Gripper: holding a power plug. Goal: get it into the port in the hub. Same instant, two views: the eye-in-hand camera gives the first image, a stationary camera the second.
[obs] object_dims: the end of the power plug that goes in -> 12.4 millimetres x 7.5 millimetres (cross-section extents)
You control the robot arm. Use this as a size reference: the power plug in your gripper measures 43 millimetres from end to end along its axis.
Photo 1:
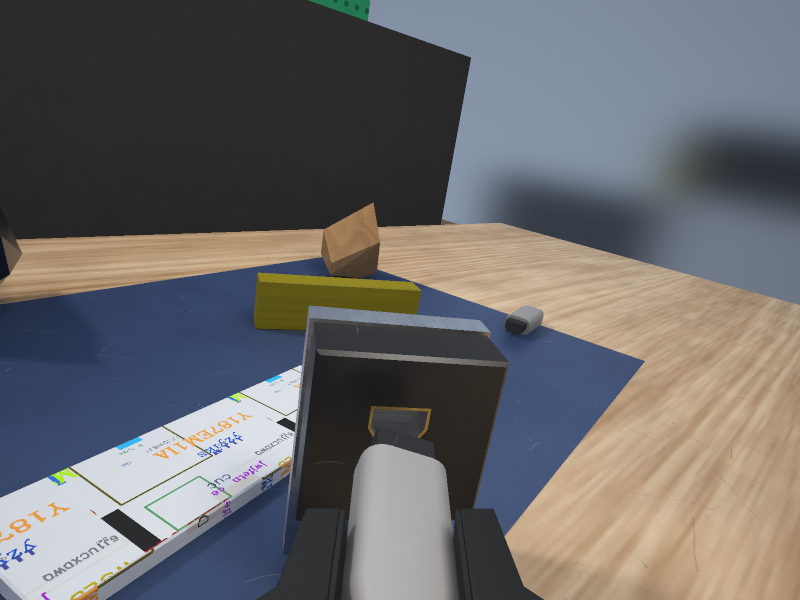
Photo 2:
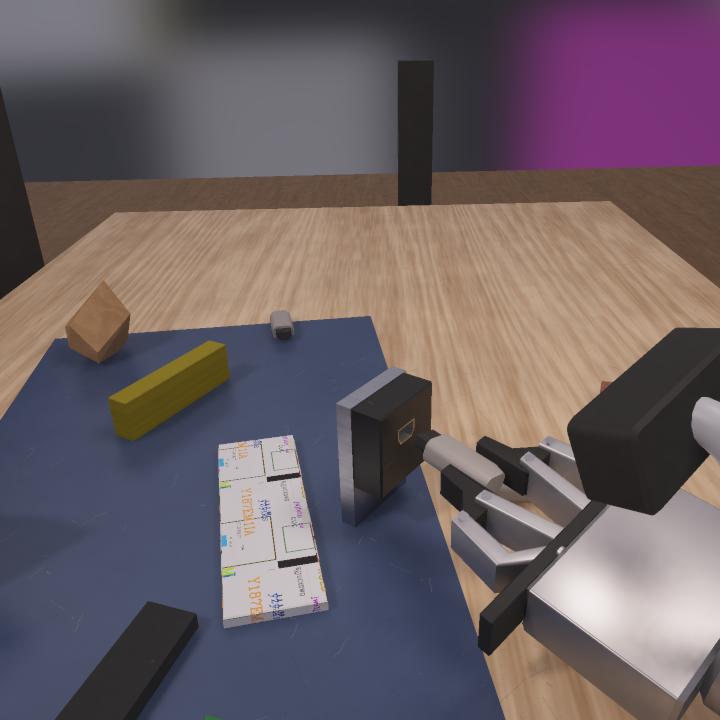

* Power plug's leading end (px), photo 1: (400, 446)
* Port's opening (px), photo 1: (398, 425)
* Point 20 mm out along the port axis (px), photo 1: (416, 479)
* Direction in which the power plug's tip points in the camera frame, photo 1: [0.00, -0.41, 0.91]
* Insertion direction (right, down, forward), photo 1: [-0.18, -0.33, 0.93]
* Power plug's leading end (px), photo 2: (422, 438)
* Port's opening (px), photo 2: (406, 432)
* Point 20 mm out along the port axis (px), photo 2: (440, 445)
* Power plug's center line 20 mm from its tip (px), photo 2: (454, 459)
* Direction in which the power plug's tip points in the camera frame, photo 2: [-0.68, -0.41, 0.61]
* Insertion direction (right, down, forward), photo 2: [-0.79, -0.25, 0.55]
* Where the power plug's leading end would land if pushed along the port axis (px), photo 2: (404, 431)
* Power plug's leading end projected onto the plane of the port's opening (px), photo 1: (391, 419)
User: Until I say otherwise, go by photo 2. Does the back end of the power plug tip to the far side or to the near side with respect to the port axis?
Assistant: Near side
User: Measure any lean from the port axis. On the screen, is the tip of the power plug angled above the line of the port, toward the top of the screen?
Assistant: Yes
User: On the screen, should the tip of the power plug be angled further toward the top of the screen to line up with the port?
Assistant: No
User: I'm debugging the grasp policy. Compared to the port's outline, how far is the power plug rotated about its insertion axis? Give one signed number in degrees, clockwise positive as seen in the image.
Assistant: 11°
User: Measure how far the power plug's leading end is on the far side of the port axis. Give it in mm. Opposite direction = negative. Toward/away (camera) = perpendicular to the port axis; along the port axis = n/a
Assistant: -2
